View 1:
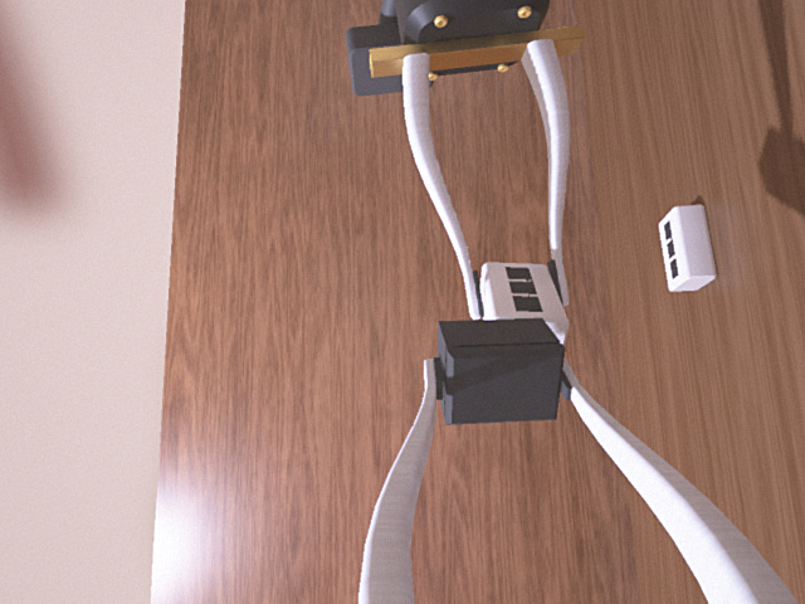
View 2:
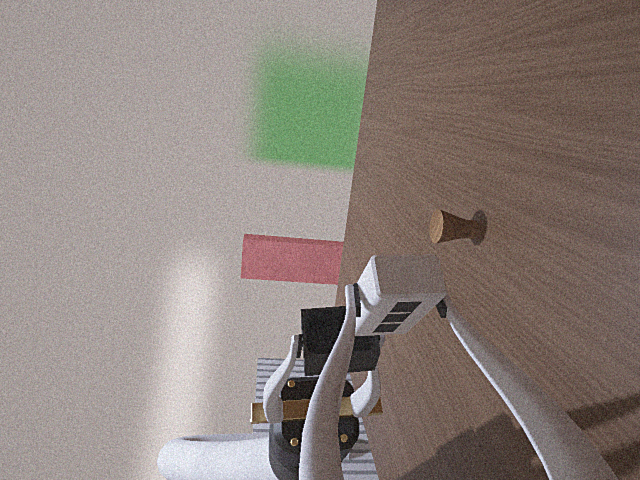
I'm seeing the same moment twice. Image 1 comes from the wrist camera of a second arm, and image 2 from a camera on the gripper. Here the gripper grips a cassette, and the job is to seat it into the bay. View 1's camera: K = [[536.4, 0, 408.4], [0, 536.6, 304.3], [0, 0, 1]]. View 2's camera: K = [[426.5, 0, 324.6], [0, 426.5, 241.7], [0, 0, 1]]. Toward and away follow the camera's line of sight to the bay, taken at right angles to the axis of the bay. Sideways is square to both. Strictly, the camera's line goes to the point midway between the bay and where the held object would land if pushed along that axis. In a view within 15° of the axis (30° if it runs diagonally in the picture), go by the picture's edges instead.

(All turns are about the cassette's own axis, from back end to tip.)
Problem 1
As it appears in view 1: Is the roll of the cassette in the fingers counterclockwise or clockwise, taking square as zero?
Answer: Clockwise
